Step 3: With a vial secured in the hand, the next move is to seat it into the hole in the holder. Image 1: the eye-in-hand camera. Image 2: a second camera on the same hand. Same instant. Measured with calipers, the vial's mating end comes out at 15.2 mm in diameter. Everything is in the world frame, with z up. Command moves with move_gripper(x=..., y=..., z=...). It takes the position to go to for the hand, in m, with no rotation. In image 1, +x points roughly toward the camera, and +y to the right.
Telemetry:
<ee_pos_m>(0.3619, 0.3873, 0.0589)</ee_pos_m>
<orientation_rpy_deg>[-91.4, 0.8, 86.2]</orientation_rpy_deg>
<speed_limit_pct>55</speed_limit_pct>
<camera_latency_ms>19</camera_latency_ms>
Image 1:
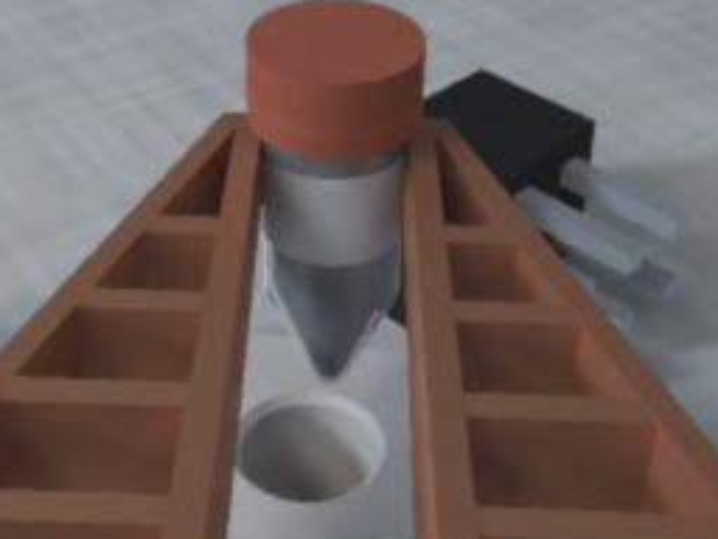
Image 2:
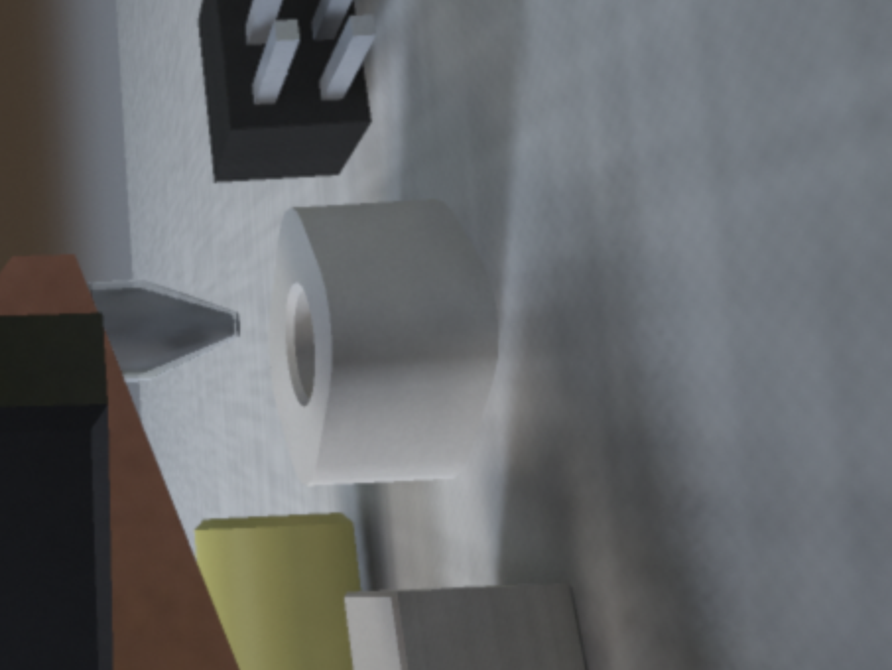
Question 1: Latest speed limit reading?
55%
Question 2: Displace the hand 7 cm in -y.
move_gripper(x=0.3619, y=0.3173, z=0.0589)
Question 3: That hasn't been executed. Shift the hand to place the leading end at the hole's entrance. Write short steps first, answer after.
Now at (0.3619, 0.3873, 0.0589)
Move by (0.0025, -0.0026, -0.0087)
x: 0.3619 + 0.0025 = 0.3644
y: 0.3873 - 0.0026 = 0.3847
z: 0.0589 - 0.0087 = 0.0502
=> move_gripper(x=0.3644, y=0.3847, z=0.0502)
